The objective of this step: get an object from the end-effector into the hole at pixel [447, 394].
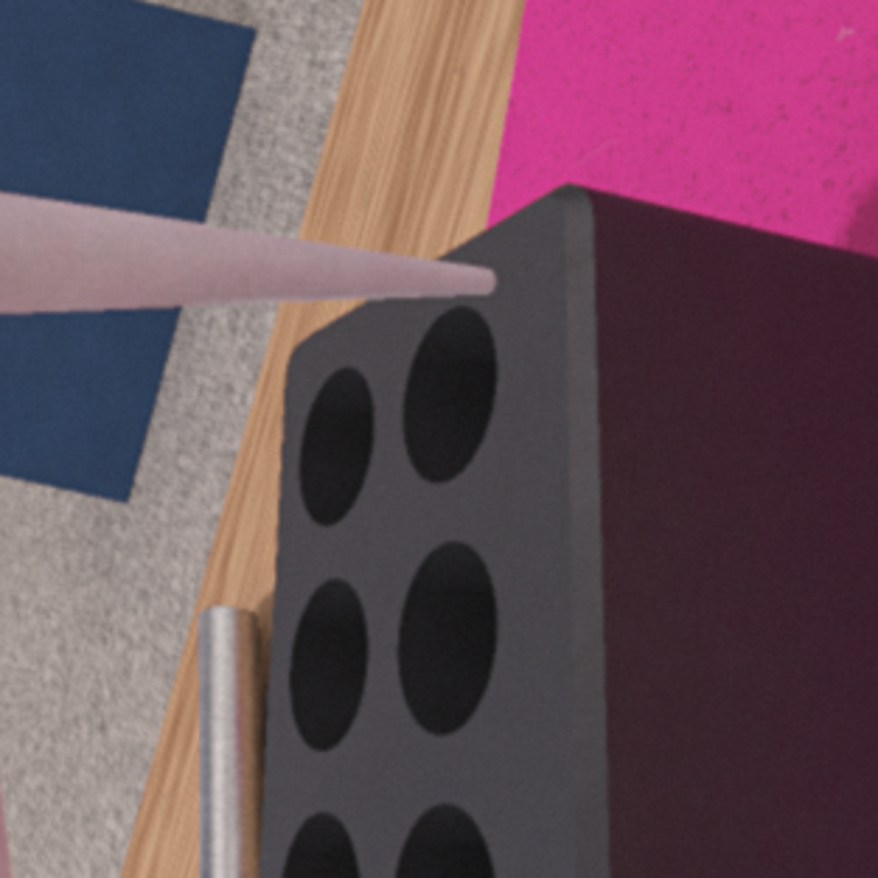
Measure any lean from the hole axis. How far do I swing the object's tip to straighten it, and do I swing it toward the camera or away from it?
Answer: 7°, toward the camera

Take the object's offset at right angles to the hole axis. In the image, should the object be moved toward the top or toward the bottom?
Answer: Bottom

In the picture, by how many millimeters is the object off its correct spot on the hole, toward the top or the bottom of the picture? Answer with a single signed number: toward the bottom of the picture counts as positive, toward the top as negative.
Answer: -9.4 mm

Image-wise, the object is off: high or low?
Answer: High

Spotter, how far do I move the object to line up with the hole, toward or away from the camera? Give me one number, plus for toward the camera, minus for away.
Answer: -12.9 mm

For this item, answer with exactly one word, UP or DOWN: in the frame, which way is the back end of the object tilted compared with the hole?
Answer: DOWN

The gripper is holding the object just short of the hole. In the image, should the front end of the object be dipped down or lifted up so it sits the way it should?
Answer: down
